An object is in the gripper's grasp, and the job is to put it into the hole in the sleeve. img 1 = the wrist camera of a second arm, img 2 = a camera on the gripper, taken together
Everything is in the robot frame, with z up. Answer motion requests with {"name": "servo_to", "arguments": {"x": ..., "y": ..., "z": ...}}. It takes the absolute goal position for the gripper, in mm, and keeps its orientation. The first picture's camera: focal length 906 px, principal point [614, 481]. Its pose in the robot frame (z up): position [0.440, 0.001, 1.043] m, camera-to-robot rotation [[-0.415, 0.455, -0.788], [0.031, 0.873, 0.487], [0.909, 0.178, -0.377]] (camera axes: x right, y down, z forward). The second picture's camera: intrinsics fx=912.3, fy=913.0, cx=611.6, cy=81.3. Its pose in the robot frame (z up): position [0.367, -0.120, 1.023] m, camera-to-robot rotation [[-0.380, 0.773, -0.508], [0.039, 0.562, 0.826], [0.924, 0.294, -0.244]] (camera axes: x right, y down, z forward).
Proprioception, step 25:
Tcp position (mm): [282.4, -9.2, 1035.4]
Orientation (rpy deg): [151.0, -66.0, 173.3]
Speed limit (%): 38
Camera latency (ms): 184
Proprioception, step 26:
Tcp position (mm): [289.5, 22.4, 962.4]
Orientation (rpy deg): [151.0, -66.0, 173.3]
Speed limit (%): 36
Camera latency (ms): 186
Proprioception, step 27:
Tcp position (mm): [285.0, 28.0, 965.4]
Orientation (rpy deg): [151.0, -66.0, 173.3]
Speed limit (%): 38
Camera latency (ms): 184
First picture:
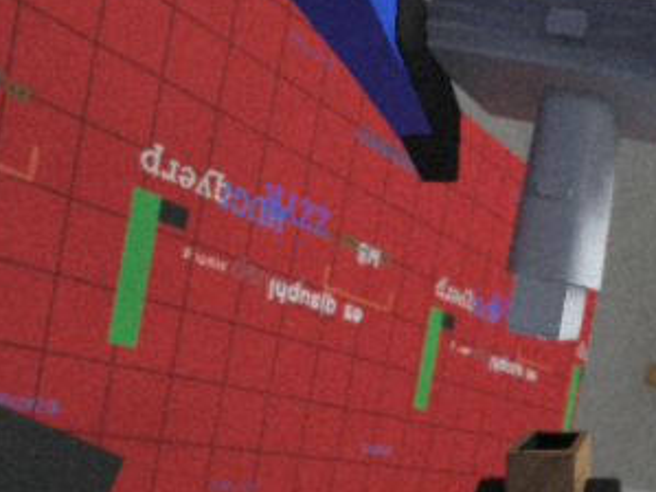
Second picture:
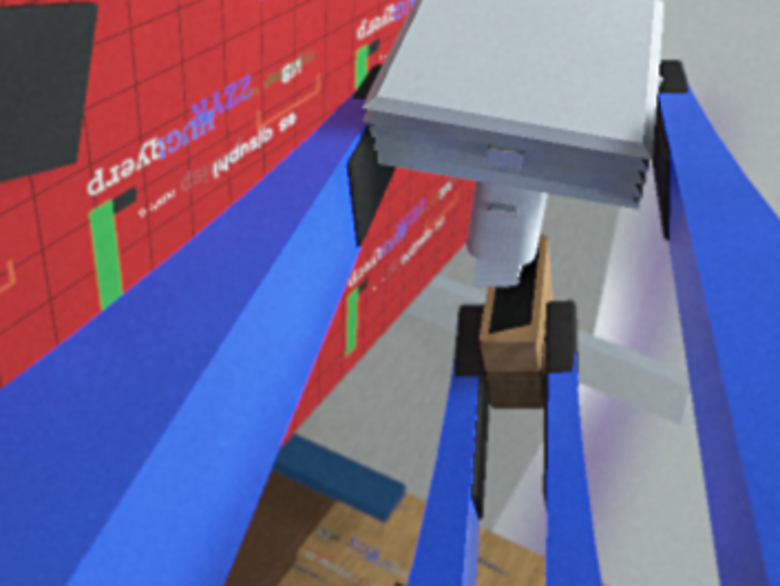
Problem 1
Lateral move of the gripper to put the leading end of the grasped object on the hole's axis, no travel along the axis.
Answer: {"name": "servo_to", "arguments": {"x": 279.7, "y": 29.9, "z": 963.3}}

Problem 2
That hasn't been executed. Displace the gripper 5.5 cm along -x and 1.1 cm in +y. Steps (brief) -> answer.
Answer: Now at [285.0, 28.0, 965.4]
Move by [-55.0, 11.0, 0.0]
x: 285.0 - 55.0 = 230.0
y: 28.0 + 11.0 = 39.0
z: 965.4 + 0.0 = 965.4
So: {"name": "servo_to", "arguments": {"x": 230.0, "y": 39.0, "z": 965.4}}
